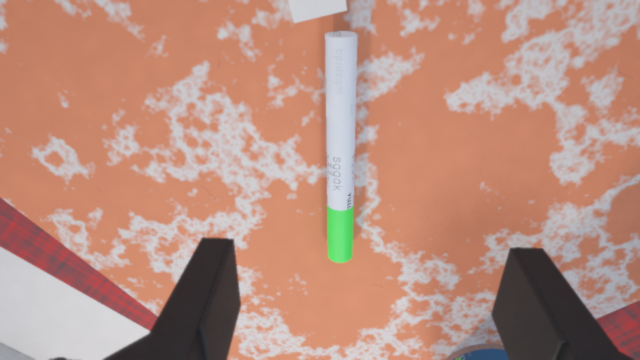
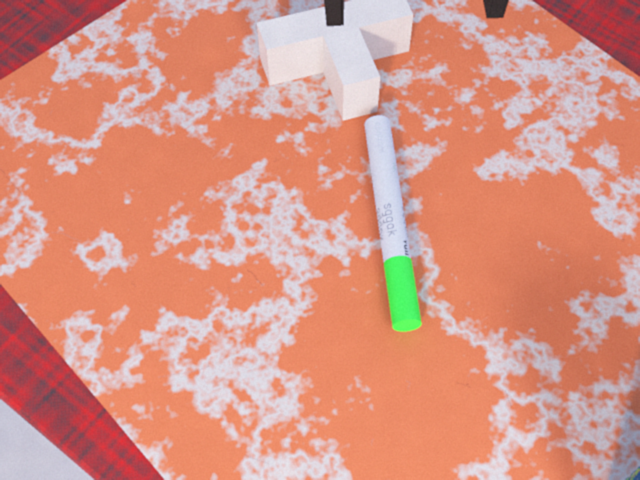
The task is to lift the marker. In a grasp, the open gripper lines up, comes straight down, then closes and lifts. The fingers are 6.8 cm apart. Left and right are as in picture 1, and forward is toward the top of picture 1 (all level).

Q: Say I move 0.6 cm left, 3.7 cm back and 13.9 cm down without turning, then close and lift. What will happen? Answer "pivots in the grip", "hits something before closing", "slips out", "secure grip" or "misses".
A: secure grip

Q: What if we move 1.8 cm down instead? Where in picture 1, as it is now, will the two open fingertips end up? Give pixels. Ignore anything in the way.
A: (249, 233) and (480, 240)

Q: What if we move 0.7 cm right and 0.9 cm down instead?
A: (269, 251) and (514, 259)
